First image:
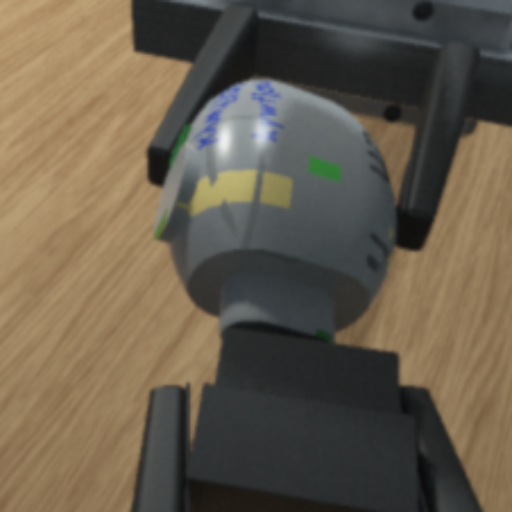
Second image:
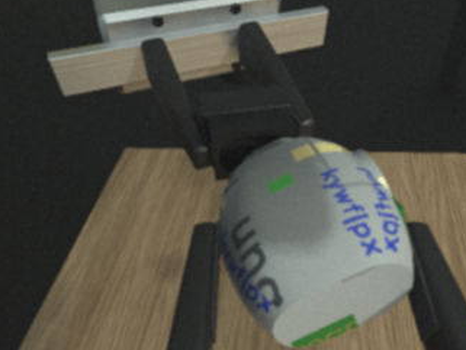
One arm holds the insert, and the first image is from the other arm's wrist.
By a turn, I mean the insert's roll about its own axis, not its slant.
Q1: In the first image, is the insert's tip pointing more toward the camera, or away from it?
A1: Toward
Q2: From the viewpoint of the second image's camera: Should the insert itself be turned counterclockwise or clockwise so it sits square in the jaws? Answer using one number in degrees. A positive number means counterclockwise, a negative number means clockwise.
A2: -21.8
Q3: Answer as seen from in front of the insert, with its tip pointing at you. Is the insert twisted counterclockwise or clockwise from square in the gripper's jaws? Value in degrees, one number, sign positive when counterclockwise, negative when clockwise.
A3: -21.8
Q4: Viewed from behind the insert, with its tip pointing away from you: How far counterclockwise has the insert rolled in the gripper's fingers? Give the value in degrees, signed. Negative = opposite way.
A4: 21.8
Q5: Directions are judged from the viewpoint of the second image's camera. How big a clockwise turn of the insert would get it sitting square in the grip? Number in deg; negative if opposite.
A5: 21.8
